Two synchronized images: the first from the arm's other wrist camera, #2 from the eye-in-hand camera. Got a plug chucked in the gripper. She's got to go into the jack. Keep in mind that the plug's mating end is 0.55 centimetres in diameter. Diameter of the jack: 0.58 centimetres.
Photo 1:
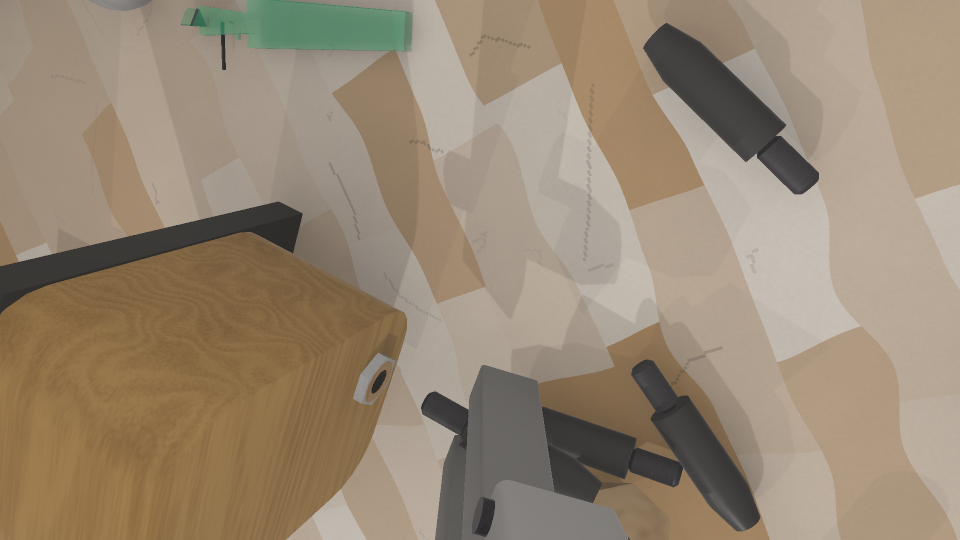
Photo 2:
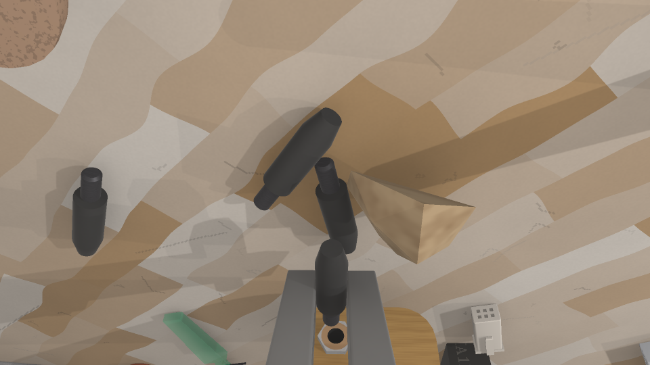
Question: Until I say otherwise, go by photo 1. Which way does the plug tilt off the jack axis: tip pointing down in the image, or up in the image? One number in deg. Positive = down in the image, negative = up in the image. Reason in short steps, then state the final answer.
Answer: Tip at x=425, y=401
30 mm back along its center line: x=552, y=472
If it were straight, that would be at x=552, y=472
The difference has a component of 0.0 px up in the image
At about 5.11 px/mm, that's 0.0 / 5.11 = 0.0 mm
Its tail end leans asin(0.0 / 30) = 0° that way
Answer: 0
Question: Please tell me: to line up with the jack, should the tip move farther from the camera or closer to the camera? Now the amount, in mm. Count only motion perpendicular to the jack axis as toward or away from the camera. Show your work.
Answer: Photo 1: tip at x=425, y=401, jack at x=379, y=381
Photo 2: tip at x=331, y=319, jack at x=335, y=335
Let g be the gap along the axis, d the offset away from photo 1's camera, and s the offset downward in photo 1
s ≈ -1.3 mm
In photo 1 it looks 10.6 mm out along the axis: 0.95 g + 0.31 d = 10.6
In photo 2 it looks 5.0 mm out along the axis: 0.44 g + 0.75 d - 0.5 s = 5.0
Solving: g = 11.5 mm, d = -0.9 mm
Answer: Farther, 0.9 mm
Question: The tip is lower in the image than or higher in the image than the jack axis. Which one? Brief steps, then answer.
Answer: Tip at x=425, y=401, jack at x=379, y=381
Gap along the axis ≈ 11.5 mm
Pushed straight in, it lands at x=380, y=375
Its miss has a component of 6.2 px up in the image
Scale that way ≈ 4.72 px/mm
Offset = 6.2 / 4.72 = 1.3 mm
Answer: Higher
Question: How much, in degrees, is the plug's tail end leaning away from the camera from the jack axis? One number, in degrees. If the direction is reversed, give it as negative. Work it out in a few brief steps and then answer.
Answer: If it were straight, the plug would be seen about 76° from end-on
It's seen about 76° from end-on
Its tail end leans 76 - 76 = 0°
Answer: 0
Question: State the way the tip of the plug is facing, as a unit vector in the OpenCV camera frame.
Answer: [-0.86, -0.43, 0.27]
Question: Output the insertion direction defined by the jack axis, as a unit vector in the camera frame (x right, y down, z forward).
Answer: [-0.86, -0.43, 0.27]
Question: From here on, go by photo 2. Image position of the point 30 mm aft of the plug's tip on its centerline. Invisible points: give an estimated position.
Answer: x=331, y=268
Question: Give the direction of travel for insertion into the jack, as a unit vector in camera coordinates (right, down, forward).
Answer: [0.01, 0.69, 0.72]
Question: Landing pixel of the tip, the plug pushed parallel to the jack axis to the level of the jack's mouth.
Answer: x=331, y=335
